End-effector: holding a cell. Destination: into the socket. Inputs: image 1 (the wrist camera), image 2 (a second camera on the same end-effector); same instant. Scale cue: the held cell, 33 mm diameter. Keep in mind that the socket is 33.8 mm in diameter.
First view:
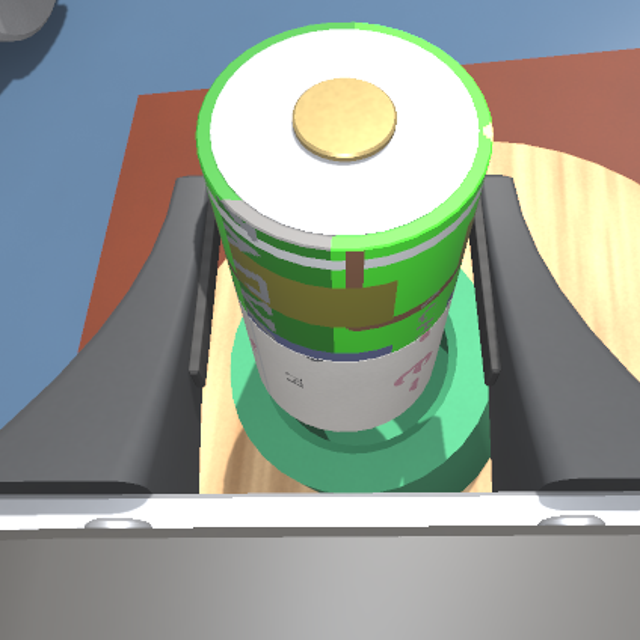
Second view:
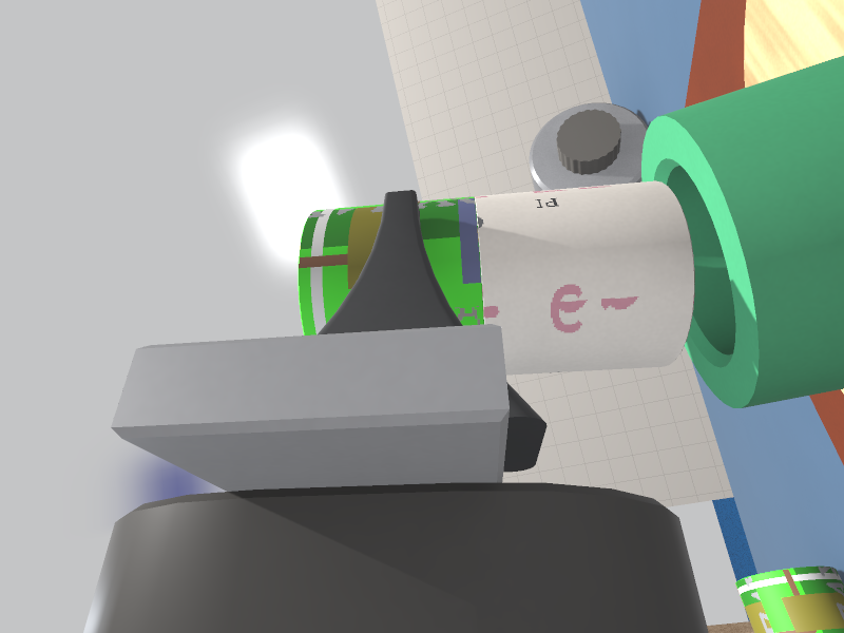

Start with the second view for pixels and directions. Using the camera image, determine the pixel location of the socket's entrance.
(688, 263)

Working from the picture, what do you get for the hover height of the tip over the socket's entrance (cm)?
0.5 cm

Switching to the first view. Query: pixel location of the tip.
(345, 343)

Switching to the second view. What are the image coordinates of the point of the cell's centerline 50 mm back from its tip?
(382, 293)

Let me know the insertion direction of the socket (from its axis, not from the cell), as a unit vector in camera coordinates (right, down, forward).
[0.94, -0.25, -0.24]

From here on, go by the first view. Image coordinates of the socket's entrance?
(358, 352)

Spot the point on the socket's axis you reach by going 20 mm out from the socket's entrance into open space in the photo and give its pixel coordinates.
(332, 316)

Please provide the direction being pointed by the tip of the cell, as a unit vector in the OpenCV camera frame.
[-0.01, 0.52, 0.86]

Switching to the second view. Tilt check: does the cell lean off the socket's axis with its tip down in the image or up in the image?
down

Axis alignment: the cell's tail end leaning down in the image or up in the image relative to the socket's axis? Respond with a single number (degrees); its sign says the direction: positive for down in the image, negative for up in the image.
-11

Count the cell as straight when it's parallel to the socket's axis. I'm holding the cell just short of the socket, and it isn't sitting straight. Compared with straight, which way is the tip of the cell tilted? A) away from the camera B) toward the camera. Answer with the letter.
A

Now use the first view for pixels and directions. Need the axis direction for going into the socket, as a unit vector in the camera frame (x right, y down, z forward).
[0.22, 0.43, 0.87]

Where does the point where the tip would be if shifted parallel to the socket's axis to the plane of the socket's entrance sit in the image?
(351, 352)

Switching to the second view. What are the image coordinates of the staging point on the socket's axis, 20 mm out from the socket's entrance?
(573, 293)

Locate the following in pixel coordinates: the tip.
(655, 275)

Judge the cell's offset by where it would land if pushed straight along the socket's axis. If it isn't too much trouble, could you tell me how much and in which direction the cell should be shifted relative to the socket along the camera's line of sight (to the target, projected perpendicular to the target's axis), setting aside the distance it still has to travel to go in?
1 mm toward the camera

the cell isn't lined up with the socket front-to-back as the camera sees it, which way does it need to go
forward, toward the camera

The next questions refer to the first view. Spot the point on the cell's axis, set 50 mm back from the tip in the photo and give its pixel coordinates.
(344, 181)

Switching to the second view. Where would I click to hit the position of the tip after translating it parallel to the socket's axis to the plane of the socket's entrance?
(687, 266)

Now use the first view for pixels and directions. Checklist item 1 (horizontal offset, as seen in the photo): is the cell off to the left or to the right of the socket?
Left

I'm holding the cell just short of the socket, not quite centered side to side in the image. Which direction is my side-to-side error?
Leftward.
